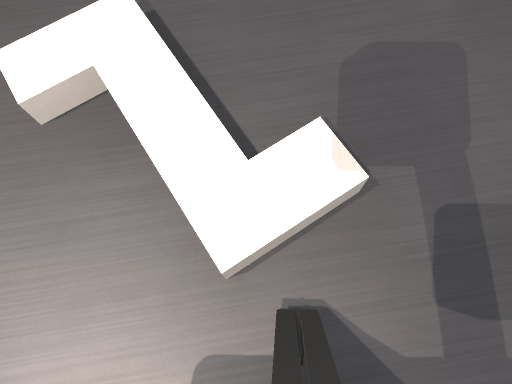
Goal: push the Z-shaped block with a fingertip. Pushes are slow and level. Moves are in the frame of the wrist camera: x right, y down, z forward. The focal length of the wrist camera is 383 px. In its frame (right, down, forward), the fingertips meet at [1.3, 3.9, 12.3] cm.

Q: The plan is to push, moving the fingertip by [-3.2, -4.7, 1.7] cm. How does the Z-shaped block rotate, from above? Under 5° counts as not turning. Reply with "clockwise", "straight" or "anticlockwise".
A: straight

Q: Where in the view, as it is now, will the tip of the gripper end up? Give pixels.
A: [203, 172]

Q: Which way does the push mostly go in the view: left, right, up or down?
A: up

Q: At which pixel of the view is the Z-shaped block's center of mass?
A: [171, 121]

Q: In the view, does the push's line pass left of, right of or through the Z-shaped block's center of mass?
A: Through it

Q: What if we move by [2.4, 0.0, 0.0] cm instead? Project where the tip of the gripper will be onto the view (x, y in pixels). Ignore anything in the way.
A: [371, 314]
